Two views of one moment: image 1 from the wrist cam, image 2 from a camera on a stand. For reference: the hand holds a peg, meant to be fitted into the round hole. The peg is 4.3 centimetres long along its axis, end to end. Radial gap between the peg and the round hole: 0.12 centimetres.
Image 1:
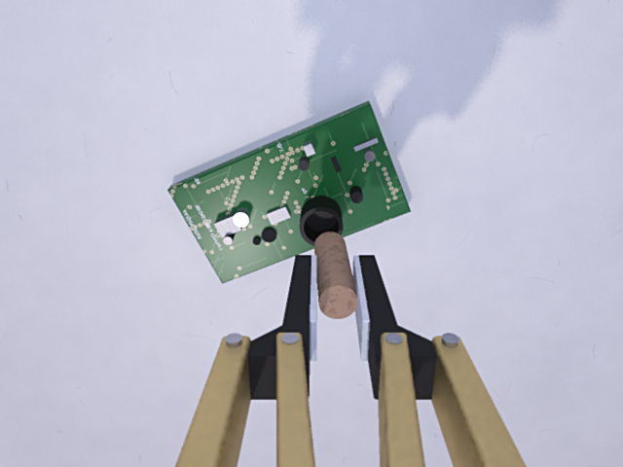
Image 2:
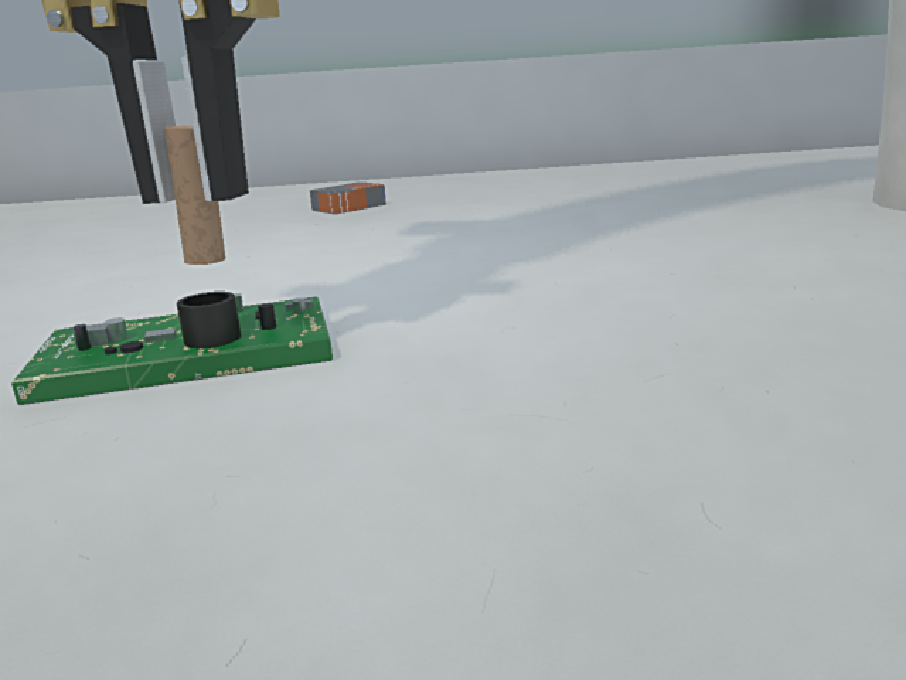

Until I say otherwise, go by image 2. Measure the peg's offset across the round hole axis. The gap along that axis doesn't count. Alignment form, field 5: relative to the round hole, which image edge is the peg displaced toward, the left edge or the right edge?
Right edge
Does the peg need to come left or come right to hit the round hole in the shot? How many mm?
Left, 2.0 mm
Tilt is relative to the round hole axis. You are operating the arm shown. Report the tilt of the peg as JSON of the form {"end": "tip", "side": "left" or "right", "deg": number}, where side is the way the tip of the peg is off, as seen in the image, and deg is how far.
{"end": "tip", "side": "left", "deg": 2}
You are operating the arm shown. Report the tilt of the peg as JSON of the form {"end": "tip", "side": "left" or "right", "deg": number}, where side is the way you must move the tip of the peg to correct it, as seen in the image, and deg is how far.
{"end": "tip", "side": "right", "deg": 2}
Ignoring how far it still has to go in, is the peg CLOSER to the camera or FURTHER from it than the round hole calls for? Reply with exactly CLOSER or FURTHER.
CLOSER
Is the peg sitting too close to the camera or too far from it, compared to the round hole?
Too close
